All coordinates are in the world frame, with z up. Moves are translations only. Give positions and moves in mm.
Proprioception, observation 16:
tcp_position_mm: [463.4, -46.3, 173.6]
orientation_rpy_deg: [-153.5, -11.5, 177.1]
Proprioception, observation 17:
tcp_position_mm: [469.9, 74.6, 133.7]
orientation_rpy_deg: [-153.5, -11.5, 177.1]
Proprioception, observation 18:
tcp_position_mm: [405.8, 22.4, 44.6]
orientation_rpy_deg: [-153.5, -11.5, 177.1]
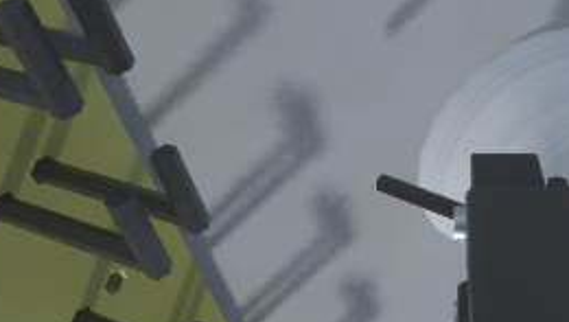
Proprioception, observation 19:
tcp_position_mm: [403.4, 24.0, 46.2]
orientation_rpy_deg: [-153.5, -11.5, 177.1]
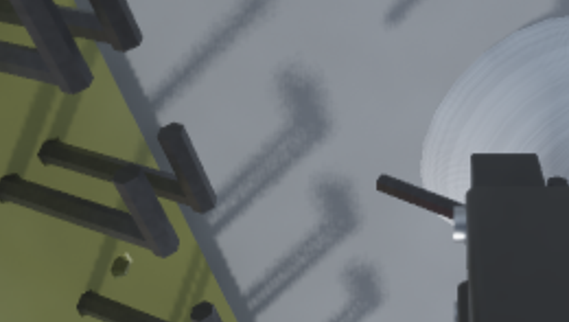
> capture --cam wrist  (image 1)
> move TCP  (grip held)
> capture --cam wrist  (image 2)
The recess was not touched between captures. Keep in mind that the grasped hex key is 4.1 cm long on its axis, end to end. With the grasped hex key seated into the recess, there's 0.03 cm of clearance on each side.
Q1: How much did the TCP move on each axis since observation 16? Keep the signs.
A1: [-60.0, 70.3, -127.4]
